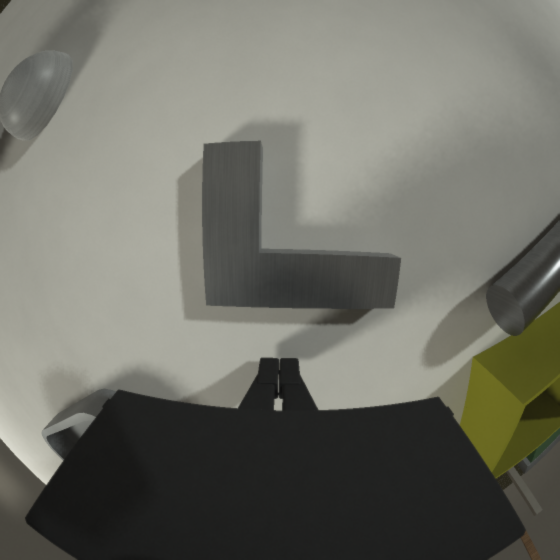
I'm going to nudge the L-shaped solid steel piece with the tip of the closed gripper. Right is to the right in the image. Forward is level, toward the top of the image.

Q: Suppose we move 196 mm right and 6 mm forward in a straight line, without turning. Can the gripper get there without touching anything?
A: No
